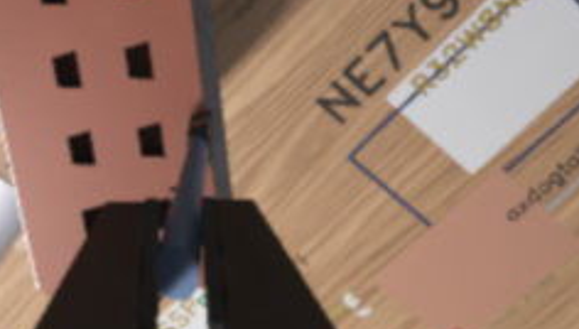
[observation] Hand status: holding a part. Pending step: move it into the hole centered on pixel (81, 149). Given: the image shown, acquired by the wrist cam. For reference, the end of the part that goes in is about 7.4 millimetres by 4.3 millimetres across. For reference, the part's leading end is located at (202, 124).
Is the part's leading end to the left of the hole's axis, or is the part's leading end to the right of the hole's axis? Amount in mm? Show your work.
Tip at (202, 124), hole at (81, 149)
Gap along the axis ≈ 0.5 mm
Pushed straight in, it lands at (202, 123)
Its miss has a component of 118.8 px right
Scale that way ≈ 4.78 px/mm
Offset = 118.8 / 4.78 = 24.9 mm
Answer: Right, 24.9 mm
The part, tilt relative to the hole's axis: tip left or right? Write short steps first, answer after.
Tip at (202, 124)
50 mm back along its center line: (178, 263)
If it were straight, that would be at (214, 252)
The difference has a component of 35.0 px left
At about 6.52 px/mm, that's 35.0 / 6.52 = 5.4 mm
Its tail end leans asin(5.4 / 50) = 6° that way, so its tip points right
Answer: Right
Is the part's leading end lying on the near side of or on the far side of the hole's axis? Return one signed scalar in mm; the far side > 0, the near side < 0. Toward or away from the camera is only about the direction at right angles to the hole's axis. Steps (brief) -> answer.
Tip at (202, 124), hole at (81, 149)
Gap along the axis ≈ 0.5 mm
Pushed straight in, it lands at (202, 123)
Its miss has a component of 34.9 px to the near side
Scale that way ≈ 4.37 px/mm
Offset = 34.9 / 4.37 = 8.0 mm
Answer: -8.0
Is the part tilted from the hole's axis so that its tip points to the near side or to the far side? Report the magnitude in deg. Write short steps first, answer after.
If it were straight, the part would be seen about 23° from end-on
It's seen about 26° from end-on
Its tail end leans 26 - 23 = 3° to the far side, so its tip points to the near side
Answer: Near side, 3°
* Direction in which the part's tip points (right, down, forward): [0.11, -0.41, 0.91]
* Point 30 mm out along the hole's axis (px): (65, 220)
